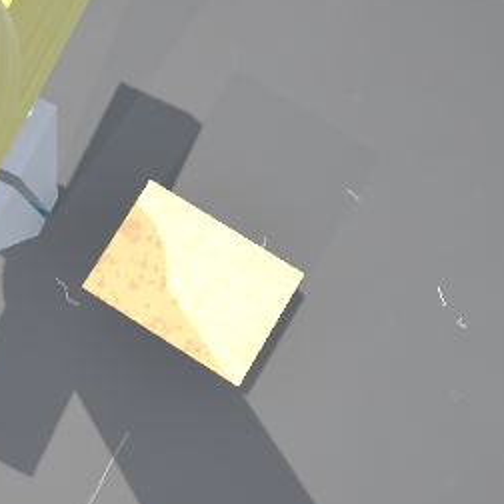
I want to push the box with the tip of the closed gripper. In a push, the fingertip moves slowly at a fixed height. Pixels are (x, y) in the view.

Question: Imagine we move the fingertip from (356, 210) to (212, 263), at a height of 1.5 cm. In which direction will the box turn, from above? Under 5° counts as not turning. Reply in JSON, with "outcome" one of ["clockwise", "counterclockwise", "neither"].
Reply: {"outcome": "neither"}
